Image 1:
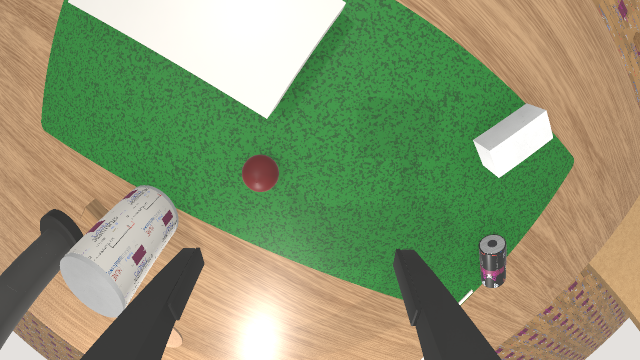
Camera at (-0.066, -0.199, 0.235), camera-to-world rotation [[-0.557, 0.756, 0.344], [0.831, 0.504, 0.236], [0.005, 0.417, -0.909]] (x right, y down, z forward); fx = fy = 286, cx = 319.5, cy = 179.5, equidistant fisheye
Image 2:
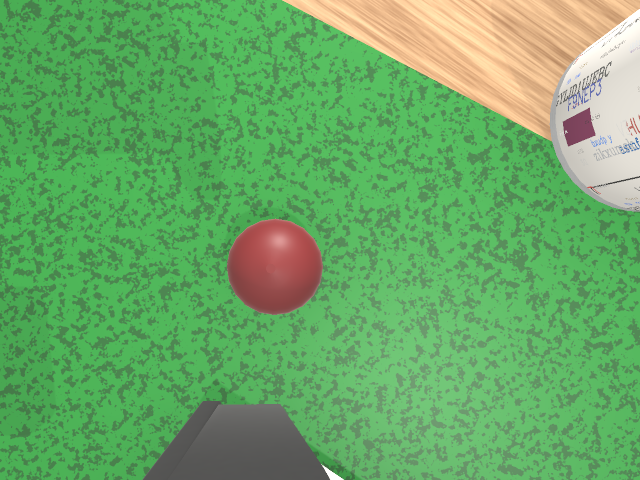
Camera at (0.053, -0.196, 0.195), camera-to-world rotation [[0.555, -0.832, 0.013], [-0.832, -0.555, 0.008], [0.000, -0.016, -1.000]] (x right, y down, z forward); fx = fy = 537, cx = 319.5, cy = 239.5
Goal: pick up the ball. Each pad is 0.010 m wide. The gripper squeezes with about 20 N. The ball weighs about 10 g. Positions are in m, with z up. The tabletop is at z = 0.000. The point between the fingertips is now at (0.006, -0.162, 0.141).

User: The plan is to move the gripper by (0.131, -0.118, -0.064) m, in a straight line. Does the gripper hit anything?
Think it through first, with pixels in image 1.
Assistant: Path of the gripper's tip: (295, 259) to (106, 234)
Height above the table: 0.141 m to 0.077 m
After 0.123 m, a finger hits the can at (75, 257).
Answer: Yes.

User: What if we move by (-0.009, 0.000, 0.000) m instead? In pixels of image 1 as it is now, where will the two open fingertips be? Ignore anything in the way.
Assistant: (209, 243) and (407, 243)

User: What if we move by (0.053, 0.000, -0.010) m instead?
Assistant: (180, 297) and (324, 306)
